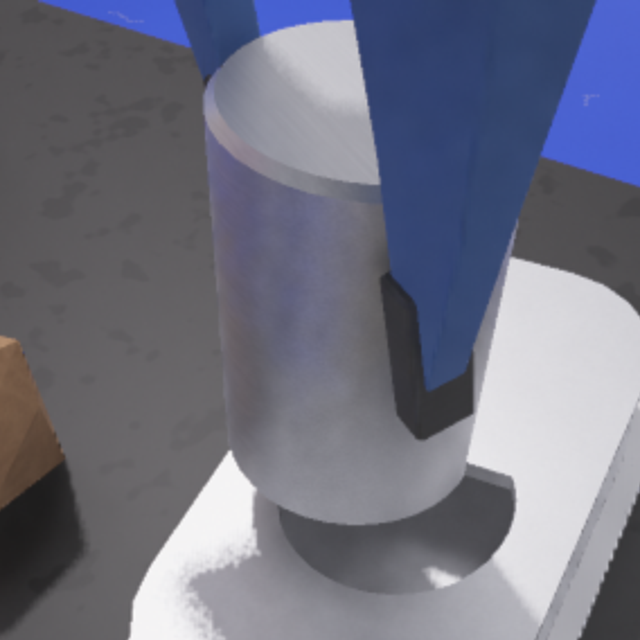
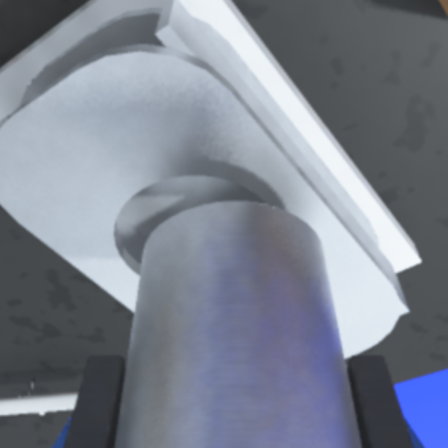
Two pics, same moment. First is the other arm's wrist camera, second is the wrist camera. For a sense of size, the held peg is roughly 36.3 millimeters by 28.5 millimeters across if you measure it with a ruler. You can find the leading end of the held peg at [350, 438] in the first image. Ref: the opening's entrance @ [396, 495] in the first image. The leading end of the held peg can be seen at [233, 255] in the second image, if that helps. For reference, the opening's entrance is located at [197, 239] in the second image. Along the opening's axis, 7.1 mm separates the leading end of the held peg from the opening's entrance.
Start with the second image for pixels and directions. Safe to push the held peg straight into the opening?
Not yet. Swing the held peg's rear end 7° nearer to the camera, pivoting on its leading end. Turn it 36° anticlockwise, as seen from its rear end. Shift the held peg 8 mm to the left and 3 mm further from the camera. Then slide it straight in.
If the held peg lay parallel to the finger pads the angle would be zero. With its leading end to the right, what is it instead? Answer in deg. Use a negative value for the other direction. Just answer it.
0
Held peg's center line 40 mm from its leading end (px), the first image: [369, 173]
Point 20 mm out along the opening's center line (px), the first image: [395, 398]
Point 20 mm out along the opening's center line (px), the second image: [192, 324]
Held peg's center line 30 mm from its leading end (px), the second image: [237, 426]
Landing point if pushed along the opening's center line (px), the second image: [232, 228]
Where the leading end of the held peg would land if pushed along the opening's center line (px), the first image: [352, 470]
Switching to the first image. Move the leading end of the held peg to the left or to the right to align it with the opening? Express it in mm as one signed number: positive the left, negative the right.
-7
